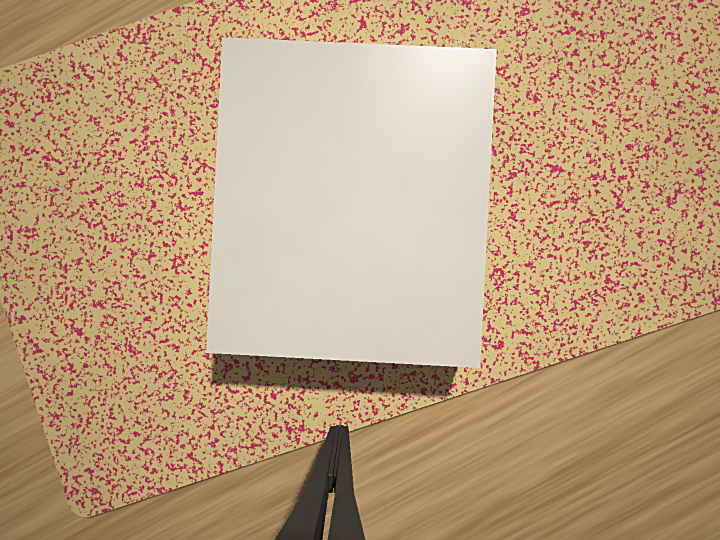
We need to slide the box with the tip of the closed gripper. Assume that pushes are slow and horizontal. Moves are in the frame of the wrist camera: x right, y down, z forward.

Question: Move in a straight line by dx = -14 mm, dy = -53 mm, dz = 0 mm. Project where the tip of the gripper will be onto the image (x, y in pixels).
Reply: (307, 309)

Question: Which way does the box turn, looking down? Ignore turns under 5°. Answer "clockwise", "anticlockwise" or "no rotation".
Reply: clockwise
